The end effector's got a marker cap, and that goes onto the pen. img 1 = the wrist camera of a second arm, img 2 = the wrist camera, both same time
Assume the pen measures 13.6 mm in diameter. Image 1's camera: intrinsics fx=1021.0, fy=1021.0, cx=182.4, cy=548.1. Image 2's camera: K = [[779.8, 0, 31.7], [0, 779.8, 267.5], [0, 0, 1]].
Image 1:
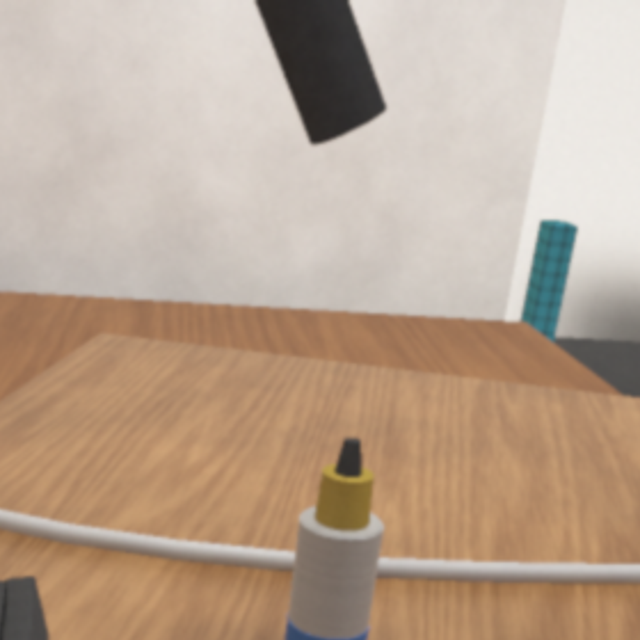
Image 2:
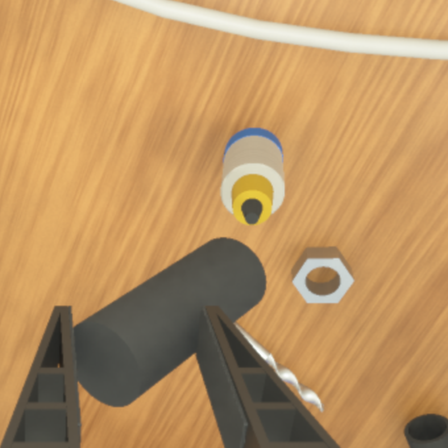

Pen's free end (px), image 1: [352, 440]
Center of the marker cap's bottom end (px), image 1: [348, 126]
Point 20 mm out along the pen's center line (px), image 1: [363, 356]
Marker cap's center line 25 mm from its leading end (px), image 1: [305, 11]
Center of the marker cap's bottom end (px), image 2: [230, 274]
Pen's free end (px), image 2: [251, 218]
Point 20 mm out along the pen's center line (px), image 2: [251, 248]
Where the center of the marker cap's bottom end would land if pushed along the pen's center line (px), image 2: [237, 167]
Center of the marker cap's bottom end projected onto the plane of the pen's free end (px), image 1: [314, 417]
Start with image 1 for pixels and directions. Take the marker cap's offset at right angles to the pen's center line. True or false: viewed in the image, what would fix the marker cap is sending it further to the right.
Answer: True
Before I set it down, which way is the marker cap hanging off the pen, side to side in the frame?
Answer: Left
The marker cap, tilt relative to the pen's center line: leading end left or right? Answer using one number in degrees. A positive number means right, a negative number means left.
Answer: 27.9
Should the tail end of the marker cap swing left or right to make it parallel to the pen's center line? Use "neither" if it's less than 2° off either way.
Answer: Right
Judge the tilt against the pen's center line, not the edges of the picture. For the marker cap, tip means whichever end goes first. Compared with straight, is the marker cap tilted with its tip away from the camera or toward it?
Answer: It's tilted with its tip away from the camera.
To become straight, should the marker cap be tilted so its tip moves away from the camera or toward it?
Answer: It should be tilted so its tip moves toward the camera.
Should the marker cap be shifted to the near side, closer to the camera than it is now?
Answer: Yes
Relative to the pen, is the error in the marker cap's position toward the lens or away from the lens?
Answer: Away from the lens
